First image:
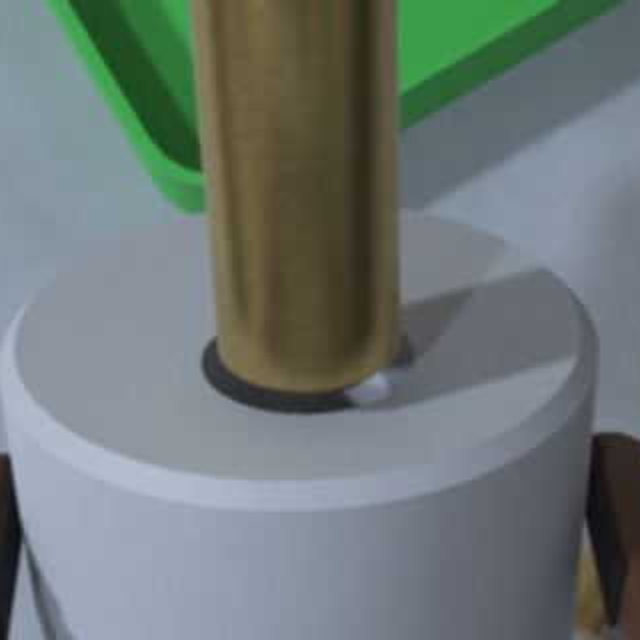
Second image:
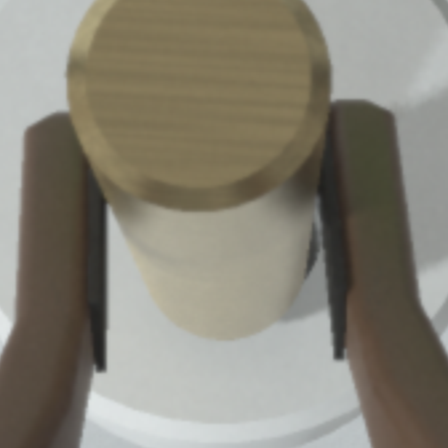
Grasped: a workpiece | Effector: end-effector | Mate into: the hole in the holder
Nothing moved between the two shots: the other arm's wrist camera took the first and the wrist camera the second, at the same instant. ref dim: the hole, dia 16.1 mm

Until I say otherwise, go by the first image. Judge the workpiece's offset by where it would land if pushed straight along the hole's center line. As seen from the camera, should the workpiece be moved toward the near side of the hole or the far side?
far
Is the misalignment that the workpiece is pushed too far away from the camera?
No
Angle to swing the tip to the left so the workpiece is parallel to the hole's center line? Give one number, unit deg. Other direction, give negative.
0.9
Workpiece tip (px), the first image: (309, 355)
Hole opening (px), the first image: (307, 357)
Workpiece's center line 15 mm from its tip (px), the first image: (300, 161)
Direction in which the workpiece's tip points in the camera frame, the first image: [0.05, 0.80, 0.60]
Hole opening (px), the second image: (225, 222)
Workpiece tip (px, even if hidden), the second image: (224, 259)
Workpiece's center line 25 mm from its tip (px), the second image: (217, 212)
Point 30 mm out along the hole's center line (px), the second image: (225, 155)
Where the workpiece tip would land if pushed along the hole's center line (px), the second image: (224, 262)
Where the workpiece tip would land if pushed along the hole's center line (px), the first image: (310, 380)
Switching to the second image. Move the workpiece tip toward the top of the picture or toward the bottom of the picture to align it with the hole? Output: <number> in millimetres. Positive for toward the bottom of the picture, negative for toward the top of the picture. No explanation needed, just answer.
-3.4
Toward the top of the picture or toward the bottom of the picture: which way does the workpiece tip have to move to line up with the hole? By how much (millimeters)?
3.4 mm up
